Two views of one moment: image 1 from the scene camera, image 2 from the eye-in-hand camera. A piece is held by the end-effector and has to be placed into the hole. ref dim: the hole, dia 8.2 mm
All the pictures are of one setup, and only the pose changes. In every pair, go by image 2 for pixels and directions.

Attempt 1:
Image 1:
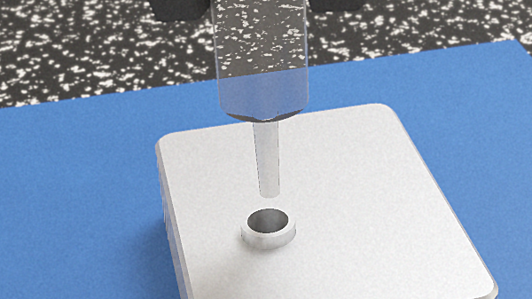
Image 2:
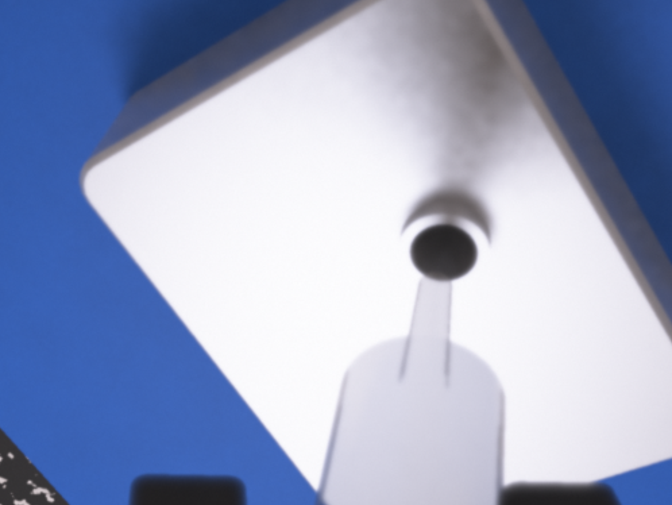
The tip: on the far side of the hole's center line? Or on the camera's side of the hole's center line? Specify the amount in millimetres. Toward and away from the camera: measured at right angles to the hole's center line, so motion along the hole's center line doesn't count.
0.5 mm to the far side
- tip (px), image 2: (435, 286)

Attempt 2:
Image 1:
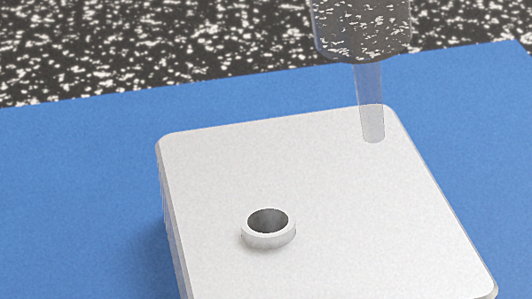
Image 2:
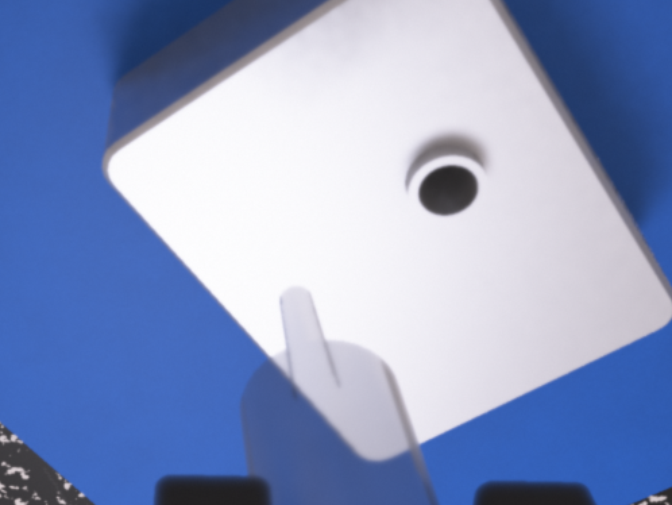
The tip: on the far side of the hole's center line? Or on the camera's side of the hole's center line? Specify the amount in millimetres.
5.9 mm to the camera's side
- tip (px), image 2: (295, 299)
